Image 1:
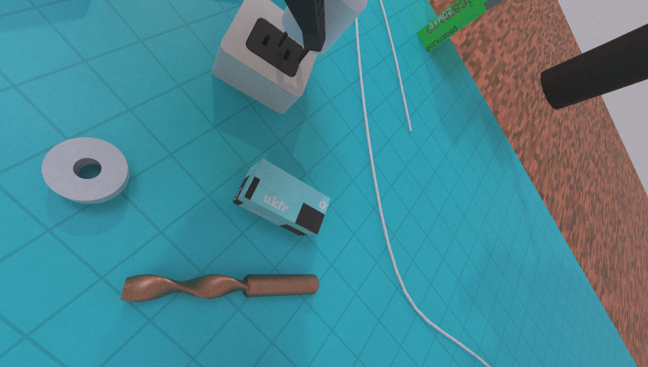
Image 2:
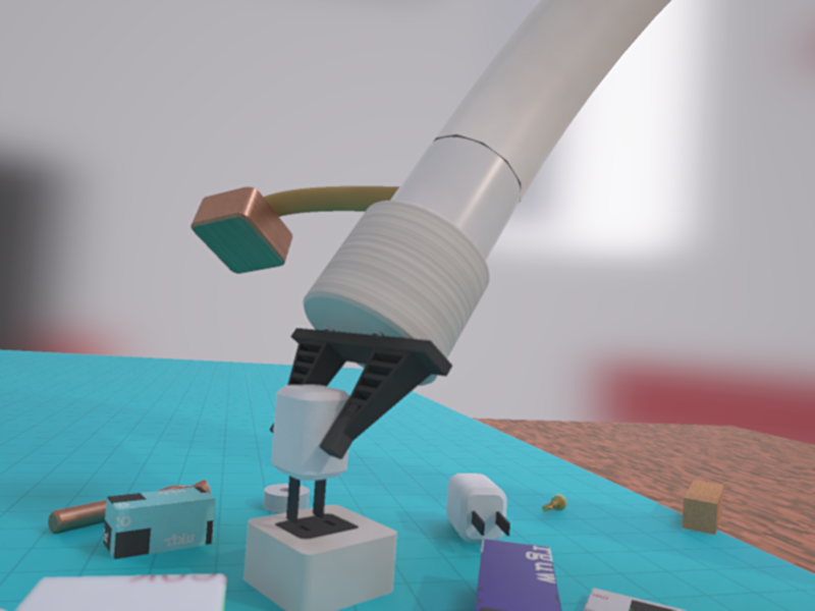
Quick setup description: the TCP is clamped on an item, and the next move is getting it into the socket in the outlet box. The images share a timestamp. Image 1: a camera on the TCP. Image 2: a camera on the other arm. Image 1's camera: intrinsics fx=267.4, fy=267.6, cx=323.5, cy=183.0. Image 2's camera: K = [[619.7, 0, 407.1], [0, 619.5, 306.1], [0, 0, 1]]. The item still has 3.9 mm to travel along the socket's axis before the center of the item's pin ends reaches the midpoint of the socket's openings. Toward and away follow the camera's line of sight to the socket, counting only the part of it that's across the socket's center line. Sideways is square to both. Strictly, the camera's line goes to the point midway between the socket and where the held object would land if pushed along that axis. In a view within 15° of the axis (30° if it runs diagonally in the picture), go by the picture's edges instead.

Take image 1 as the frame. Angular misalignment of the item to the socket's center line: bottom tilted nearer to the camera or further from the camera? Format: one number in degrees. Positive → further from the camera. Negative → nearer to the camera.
0.2
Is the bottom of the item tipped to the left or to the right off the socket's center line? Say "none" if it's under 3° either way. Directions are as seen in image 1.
none
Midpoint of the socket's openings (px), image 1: (276, 47)
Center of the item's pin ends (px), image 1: (290, 50)
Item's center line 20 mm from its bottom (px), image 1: (308, 25)
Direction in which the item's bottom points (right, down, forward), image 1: [-0.52, 0.18, 0.83]
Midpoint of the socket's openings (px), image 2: (317, 525)
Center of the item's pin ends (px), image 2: (305, 518)
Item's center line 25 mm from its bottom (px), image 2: (309, 457)
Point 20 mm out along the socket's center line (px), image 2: (320, 476)
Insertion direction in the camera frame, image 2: [-0.07, 1.00, -0.03]
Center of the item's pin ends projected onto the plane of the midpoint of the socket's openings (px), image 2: (304, 528)
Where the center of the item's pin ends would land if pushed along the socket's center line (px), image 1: (287, 54)
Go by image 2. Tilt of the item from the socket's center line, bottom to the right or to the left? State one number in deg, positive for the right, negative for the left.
0.1
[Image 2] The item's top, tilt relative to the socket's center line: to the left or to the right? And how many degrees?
0.1° left
